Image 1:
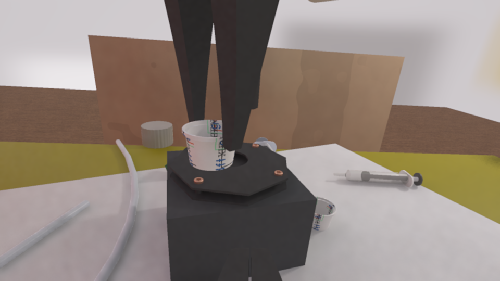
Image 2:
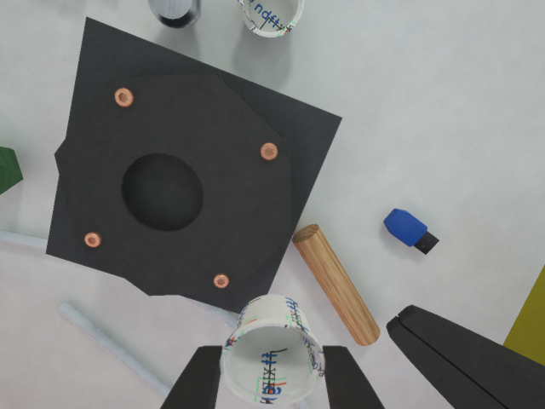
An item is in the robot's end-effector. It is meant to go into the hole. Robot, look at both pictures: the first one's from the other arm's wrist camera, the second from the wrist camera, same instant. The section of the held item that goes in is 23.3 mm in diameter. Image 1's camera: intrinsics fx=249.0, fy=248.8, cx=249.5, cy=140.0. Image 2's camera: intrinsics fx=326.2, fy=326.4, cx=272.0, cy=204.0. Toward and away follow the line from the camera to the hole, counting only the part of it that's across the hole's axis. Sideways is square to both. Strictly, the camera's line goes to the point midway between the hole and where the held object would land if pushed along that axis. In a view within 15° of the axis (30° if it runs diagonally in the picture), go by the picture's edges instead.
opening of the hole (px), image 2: (162, 194)

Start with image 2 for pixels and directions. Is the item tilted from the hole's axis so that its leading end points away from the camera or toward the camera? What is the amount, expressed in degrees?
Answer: 0 deg
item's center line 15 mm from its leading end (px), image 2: (272, 356)
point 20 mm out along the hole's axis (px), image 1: (229, 134)
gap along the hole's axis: 24 mm
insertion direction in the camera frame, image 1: [-0.06, 0.93, 0.35]
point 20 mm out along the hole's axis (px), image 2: (142, 212)
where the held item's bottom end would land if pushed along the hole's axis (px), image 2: (272, 284)
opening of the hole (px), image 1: (228, 158)
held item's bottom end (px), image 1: (211, 160)

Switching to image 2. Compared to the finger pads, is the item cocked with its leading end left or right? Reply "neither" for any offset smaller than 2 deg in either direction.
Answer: neither
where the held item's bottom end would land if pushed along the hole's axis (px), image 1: (211, 198)
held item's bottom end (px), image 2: (272, 323)

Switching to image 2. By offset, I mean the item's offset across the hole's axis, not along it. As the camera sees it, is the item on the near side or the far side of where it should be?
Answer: the far side

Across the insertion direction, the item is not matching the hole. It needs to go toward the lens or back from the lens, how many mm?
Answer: Toward the lens, 22 mm.

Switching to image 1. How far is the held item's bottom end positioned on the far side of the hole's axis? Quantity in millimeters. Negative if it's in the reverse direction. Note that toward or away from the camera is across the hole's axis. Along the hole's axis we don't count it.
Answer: -56

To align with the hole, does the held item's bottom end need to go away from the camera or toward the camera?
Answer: away
